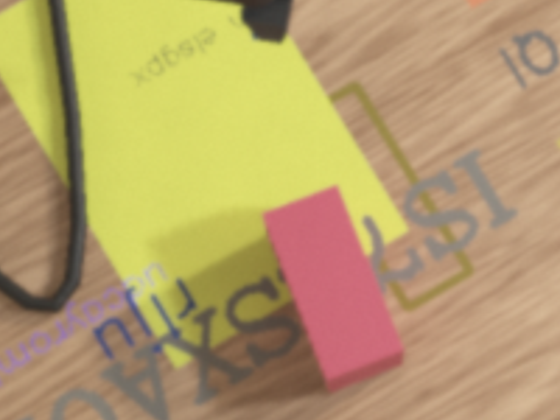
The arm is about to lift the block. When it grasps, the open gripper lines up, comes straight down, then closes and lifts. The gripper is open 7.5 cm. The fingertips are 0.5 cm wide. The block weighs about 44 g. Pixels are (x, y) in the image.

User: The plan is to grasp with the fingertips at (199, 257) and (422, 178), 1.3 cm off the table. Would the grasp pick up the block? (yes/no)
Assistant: yes
